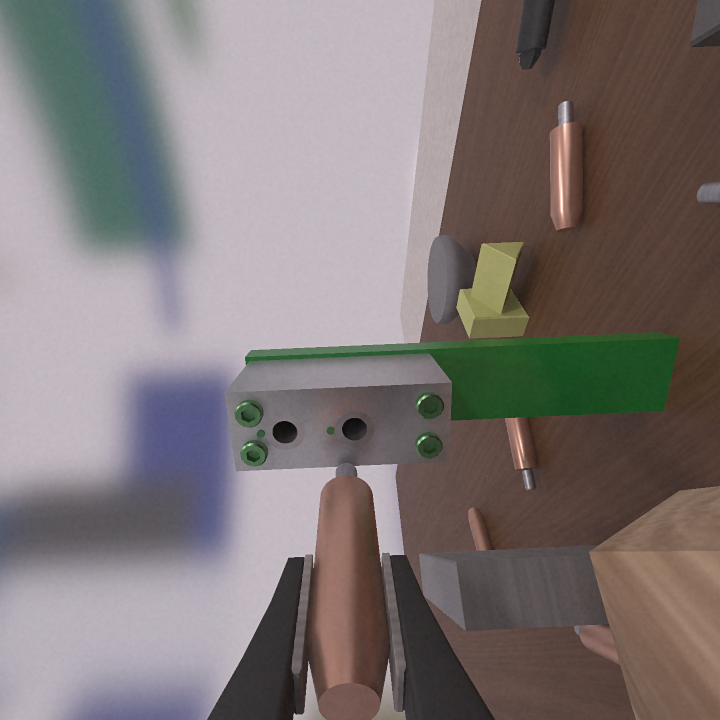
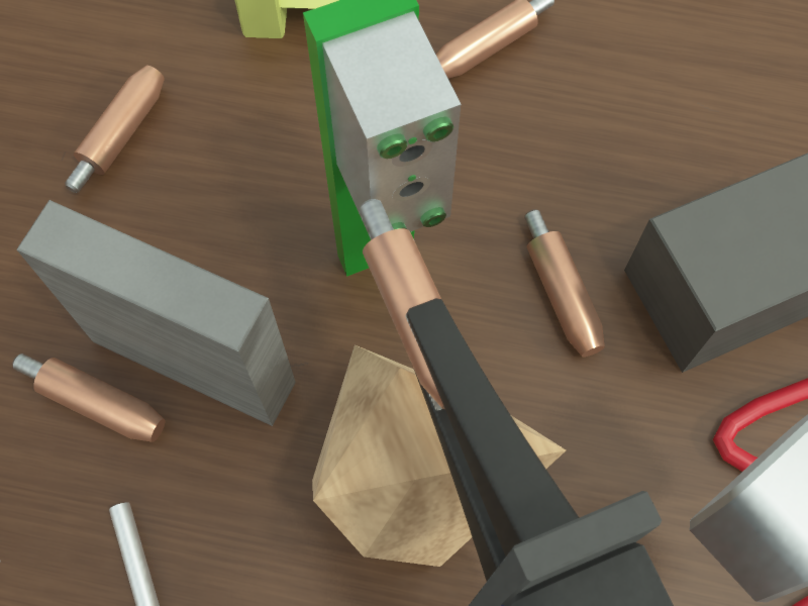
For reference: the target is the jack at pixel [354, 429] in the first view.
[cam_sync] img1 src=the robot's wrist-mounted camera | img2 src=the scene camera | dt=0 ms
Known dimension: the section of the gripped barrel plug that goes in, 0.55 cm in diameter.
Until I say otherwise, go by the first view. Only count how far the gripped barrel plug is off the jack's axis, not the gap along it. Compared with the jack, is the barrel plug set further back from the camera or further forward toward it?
Further back
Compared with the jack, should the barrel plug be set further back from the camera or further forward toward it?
Further forward
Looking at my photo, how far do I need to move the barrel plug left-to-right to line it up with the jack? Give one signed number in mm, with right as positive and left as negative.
+2.4 mm
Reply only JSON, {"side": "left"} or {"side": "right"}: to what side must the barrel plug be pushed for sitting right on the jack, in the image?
{"side": "right"}
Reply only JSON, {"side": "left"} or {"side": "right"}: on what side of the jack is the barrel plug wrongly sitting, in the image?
{"side": "left"}
